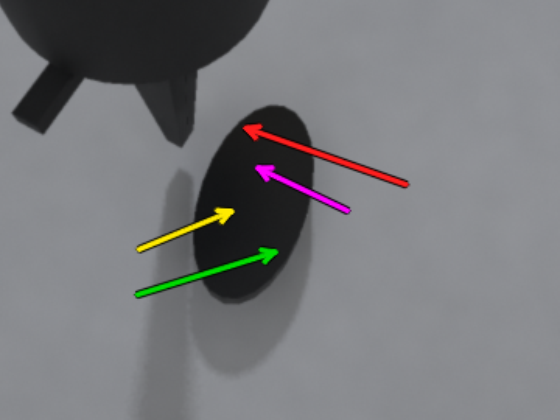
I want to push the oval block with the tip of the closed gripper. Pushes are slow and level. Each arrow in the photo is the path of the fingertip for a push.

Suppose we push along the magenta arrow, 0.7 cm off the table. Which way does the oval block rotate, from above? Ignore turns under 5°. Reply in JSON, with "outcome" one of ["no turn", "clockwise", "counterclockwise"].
{"outcome": "counterclockwise"}
